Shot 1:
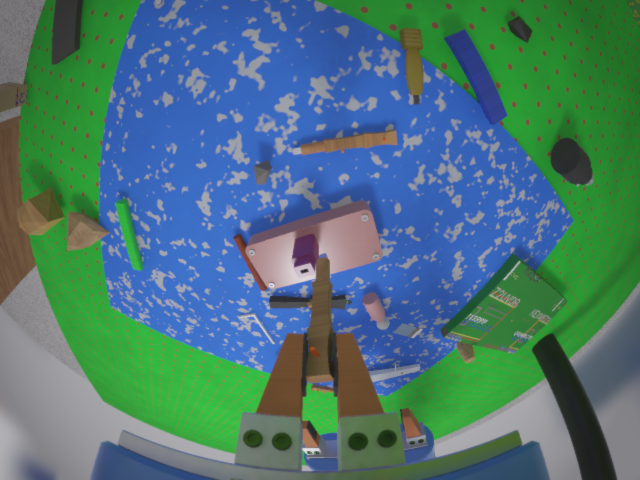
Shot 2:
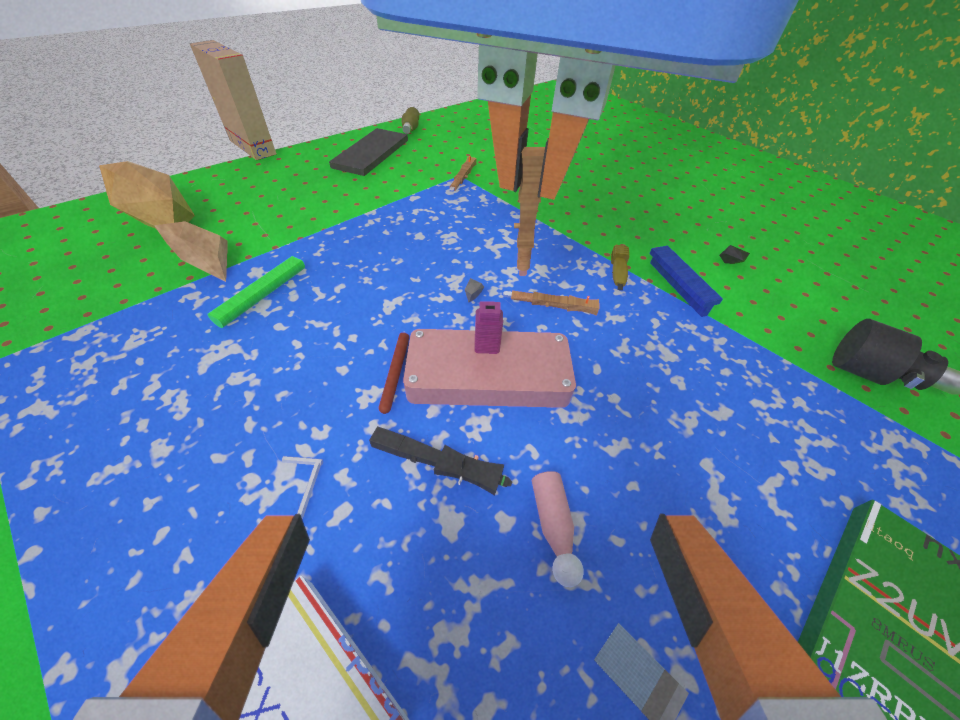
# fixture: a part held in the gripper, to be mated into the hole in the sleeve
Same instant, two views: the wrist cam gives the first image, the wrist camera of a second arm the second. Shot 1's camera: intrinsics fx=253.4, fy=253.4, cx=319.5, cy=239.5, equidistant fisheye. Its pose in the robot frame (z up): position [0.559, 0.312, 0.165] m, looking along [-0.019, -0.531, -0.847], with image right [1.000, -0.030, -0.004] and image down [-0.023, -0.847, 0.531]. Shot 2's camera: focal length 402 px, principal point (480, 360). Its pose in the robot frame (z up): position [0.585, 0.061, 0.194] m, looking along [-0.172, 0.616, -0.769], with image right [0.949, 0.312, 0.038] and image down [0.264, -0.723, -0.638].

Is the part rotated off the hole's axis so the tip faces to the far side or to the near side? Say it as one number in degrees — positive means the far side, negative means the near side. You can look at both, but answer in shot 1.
-6
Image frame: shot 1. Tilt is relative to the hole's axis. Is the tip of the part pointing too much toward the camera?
Yes
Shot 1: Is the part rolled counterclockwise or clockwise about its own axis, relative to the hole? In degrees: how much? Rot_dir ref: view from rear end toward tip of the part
Unclear from this view: probably between 37 degrees clockwise and 4 degrees counterclockwise. I'd look again from closer, or from another side.
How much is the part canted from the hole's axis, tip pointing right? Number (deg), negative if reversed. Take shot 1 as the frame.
+1
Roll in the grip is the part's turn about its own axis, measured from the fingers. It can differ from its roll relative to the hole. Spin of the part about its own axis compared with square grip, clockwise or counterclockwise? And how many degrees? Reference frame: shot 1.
Hard to tell from this view: somewhere between 6 degrees counterclockwise and 47 degrees counterclockwise. I'd look again from closer, or from another side.
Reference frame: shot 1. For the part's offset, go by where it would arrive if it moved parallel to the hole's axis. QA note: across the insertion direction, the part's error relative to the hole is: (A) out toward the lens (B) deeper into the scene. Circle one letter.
A
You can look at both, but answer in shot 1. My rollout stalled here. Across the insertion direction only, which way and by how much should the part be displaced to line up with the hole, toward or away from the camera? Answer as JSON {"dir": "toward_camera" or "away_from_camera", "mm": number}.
{"dir": "away_from_camera", "mm": 20.3}
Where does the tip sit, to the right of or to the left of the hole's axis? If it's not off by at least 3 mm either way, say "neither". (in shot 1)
right
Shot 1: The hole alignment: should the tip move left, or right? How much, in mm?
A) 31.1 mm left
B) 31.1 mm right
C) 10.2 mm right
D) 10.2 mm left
D
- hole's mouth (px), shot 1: (304, 271)
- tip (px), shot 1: (323, 254)
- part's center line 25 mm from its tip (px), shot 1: (322, 290)
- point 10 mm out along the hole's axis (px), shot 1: (303, 282)
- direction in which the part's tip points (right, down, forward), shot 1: [0.03, -0.61, 0.79]
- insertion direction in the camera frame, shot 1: [0.00, -0.53, 0.85]
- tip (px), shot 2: (522, 275)
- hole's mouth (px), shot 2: (490, 307)
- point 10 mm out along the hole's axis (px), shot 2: (491, 292)
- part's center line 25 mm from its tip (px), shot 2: (525, 237)
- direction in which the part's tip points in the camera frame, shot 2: [0.02, 0.57, 0.82]
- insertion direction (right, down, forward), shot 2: [-0.04, 0.64, 0.77]
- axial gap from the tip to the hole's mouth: 10.3 mm
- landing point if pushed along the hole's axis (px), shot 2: (520, 290)
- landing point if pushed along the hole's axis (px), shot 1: (323, 243)
